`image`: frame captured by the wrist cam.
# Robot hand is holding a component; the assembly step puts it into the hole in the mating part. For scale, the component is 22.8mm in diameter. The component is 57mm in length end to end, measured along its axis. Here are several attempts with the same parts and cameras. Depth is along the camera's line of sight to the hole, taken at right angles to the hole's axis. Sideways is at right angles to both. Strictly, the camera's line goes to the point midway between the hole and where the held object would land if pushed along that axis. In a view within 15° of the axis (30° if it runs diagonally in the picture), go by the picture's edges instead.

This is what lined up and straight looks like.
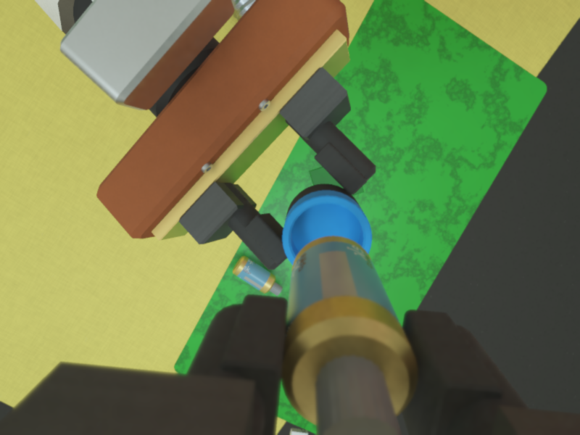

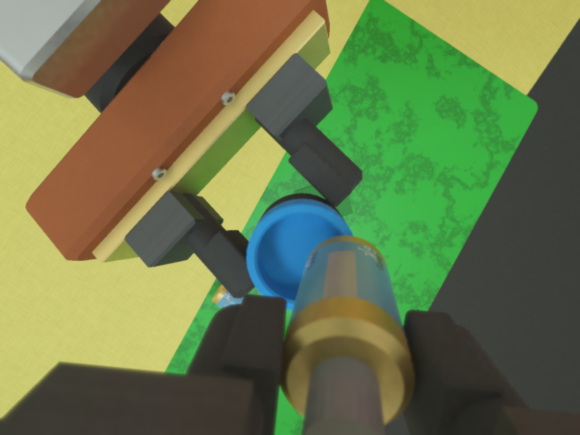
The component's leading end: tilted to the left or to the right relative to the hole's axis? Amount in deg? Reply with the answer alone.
Right, 8 degrees
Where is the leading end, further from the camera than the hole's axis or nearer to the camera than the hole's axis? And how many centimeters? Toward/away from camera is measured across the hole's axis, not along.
Further, 0.5 cm
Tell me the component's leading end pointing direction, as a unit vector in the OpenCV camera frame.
[0.15, -0.26, 0.95]
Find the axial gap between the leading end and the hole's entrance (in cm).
0.2 cm

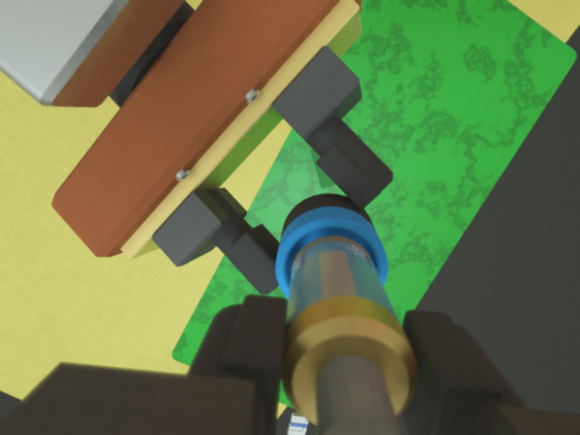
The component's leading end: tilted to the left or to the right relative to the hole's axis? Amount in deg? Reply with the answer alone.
Left, 1 degree
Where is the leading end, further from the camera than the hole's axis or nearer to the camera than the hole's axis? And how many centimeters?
0.0 cm
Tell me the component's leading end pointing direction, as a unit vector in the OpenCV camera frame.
[0.05, -0.25, 0.97]
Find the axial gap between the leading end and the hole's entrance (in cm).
0.1 cm

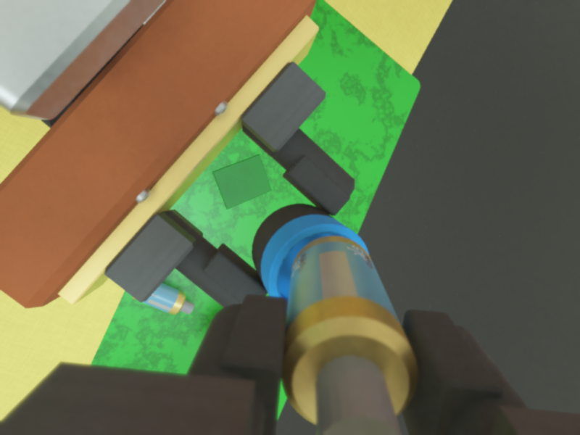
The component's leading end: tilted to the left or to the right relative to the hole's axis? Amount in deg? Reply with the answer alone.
Right, 14 degrees
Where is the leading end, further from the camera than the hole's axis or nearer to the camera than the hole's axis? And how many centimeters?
Nearer, 0.1 cm
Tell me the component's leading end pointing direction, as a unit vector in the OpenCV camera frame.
[0.05, -0.25, 0.97]
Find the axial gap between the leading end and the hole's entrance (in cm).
0.3 cm

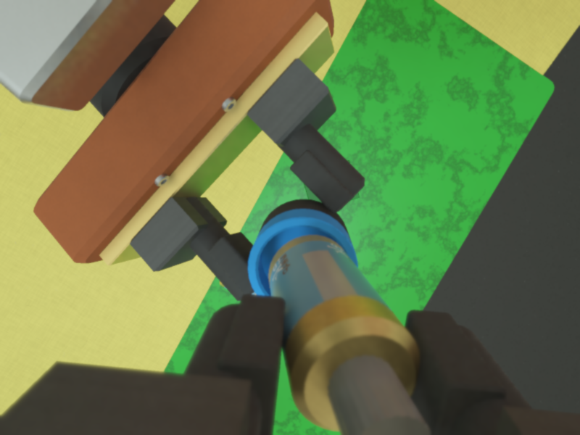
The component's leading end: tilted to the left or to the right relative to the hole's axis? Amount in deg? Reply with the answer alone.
Left, 11 degrees
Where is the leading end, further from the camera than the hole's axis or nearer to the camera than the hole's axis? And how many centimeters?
Nearer, 0.1 cm
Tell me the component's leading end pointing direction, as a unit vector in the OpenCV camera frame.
[-0.15, -0.26, 0.95]
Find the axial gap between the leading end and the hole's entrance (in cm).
0.3 cm
